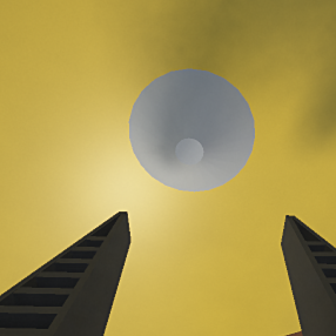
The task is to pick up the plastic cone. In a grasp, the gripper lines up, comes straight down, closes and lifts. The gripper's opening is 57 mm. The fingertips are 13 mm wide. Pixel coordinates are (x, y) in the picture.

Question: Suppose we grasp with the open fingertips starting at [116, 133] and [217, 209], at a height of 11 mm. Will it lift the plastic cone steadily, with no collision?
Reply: No
